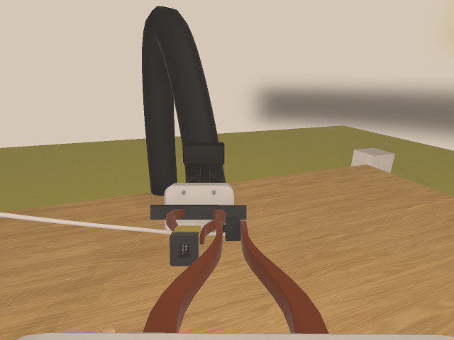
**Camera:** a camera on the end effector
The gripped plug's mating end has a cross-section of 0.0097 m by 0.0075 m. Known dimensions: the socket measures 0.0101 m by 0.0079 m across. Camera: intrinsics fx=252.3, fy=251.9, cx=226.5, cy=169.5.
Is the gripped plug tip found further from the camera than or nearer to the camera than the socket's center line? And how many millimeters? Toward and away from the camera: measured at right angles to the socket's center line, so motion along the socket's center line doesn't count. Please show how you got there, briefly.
Tip at (231, 224), socket at (183, 251)
Gap along the axis ≈ 27.4 mm
Pushed straight in, it lands at (230, 213)
Its miss has a component of 47.0 px nearer to the camera
Scale that way ≈ 1.36 px/mm
Offset = 47.0 / 1.36 = 34.6 mm
So: Nearer, 34.6 mm

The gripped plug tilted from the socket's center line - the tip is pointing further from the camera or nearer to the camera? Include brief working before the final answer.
If it were straight, the gripped plug would be seen about 17° from end-on
It's seen about 8° from end-on
Its tail end leans 17 - 8 = 9° nearer to the camera, so its tip points further from the camera
So: Further
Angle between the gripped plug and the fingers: 19°
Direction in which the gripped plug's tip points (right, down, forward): [-0.02, 0.08, 1.00]
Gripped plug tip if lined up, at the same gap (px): (176, 269)
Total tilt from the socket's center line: 10°
